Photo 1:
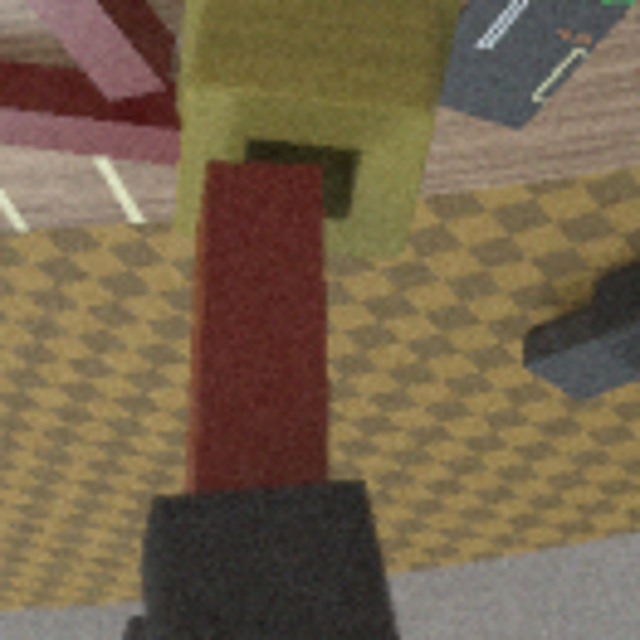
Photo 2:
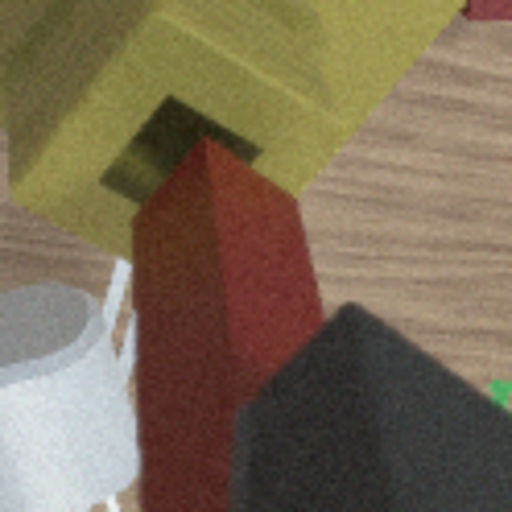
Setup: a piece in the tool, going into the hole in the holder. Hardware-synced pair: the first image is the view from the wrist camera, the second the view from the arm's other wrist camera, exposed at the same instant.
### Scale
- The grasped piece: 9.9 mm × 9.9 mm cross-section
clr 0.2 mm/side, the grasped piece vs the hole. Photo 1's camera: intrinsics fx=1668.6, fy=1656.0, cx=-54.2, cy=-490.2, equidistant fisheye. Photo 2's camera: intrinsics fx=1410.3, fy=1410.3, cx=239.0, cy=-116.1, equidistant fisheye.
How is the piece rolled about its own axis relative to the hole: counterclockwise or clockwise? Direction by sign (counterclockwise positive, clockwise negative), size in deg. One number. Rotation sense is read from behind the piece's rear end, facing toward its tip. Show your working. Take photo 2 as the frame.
Across its tip, its midline runs from (177, 248) to (251, 167)
Matched to the hole, that would run from (178, 249) to (250, 166)
So it's rolled about 2° clockwise
=> -2
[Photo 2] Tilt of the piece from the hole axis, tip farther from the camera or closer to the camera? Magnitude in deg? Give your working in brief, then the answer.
Tip at (214, 208)
20 mm back along its center line: (232, 347)
If it were straight, that would be at (257, 362)
The difference has a component of 19.4 px closer to the camera
At about 10.34 px/mm, that's 19.4 / 10.34 = 1.9 mm
Its rear end leans asin(1.9 / 20) = 5° that way, so its tip points farther from the camera
=> 5° farther
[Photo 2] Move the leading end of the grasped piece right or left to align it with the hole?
Left
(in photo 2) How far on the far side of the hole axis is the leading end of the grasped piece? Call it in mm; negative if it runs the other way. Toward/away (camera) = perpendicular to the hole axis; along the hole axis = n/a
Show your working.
Photo 2: tip at (214, 208), hole at (180, 166)
Photo 1: tip at (257, 198), hole at (298, 180)
Let g be the gap along the axis, d the offset away from photo 2's camera, and s the offset to the right in photo 2
s ≈ 1.8 mm
In photo 2 it looks 4.2 mm out along the axis: 0.55 g + 0.83 d - 0.01 s = 4.2
In photo 1 it looks 2.0 mm out along the axis: 0.76 g - 0.43 d + 0.48 s = 2.0
Solving: g = 3.2 mm, d = 3.0 mm
=> 3.0
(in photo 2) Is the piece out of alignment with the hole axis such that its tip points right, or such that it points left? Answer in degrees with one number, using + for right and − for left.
4
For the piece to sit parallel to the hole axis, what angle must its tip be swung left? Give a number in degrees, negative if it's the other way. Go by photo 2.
4
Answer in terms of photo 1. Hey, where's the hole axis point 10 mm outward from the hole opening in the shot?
(286, 267)
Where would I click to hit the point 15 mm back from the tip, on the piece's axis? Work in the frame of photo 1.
(256, 336)
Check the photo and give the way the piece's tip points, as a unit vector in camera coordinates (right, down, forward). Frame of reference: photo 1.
[0.13, -0.46, 0.88]
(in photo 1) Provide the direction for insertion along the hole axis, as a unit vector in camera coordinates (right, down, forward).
[0.25, -0.45, 0.86]
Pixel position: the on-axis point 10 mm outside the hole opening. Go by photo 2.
(198, 234)
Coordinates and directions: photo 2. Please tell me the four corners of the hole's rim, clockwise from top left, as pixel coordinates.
(168, 93), (264, 150), (192, 234), (96, 181)
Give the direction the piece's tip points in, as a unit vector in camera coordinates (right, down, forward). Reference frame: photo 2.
[-0.08, -0.29, 0.95]
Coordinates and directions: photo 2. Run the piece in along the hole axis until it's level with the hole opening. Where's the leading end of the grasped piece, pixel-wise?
(208, 188)
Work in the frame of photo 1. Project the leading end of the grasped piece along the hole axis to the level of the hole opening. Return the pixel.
(261, 172)
